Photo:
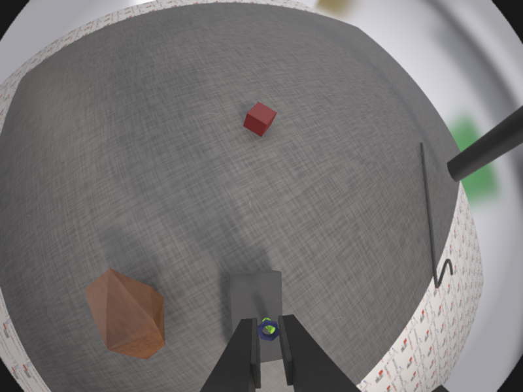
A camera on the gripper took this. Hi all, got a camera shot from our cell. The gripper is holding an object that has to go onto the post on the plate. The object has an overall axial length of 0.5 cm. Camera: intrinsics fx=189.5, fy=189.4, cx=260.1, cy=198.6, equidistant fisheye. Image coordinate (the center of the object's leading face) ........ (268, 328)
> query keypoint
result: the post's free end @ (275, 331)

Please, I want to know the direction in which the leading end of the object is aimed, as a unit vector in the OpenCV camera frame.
[-0.02, 0.35, 0.94]
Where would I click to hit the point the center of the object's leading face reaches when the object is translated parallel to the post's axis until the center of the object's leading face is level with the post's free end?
(262, 322)
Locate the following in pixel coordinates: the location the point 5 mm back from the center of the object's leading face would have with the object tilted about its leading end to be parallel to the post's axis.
(271, 331)
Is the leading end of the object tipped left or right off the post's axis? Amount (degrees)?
Right, 13.6°
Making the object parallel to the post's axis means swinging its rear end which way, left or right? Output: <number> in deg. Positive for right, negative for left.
+13.6
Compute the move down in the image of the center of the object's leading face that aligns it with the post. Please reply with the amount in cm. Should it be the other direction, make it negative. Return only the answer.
+0.66
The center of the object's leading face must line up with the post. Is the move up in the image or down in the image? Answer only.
Down
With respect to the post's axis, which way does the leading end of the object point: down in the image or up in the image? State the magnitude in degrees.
Hard to tell from this view: probably between 21.0° up and 7.0° down. I'd look again from closer, or from another side.
